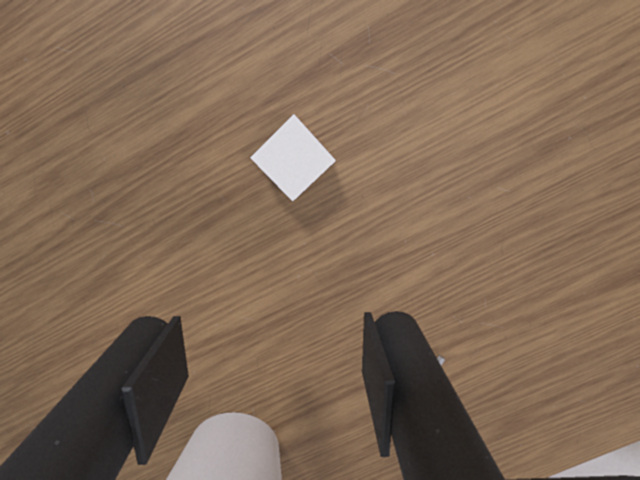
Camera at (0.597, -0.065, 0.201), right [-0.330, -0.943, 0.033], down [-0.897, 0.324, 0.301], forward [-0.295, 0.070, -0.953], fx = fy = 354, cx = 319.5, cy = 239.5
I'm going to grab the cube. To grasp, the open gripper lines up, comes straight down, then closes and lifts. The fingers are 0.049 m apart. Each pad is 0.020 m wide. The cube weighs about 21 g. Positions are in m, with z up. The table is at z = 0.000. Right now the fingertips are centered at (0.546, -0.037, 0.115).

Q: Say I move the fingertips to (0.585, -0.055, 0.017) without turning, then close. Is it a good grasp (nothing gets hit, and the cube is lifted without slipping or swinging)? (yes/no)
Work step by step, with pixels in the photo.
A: Open fingertips: (248, 158) and (345, 157)
Their height above the table: 0.017 m
Way in: clear.
The fingers overlap it by 0.011 m from their tips.
Width at the pads: 0.039 m
Once gripped, the pads press on it head-on.
Weight: about 21 g
Center of mass: (294, 156), 0.000 m horizontally from the middle of where it's gripped
The pads can hold that.
Answer: yes
